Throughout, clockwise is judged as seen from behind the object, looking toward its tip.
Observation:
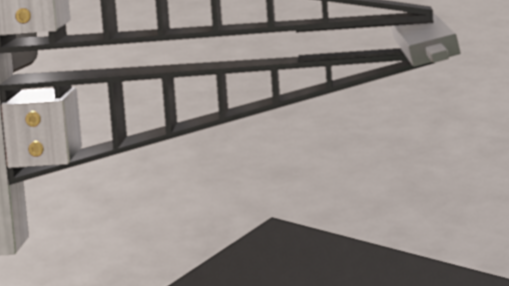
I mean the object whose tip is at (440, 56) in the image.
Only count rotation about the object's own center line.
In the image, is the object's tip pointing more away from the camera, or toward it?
toward
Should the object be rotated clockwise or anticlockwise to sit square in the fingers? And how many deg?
anticlockwise, 10.7°
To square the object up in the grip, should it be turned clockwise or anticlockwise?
anticlockwise
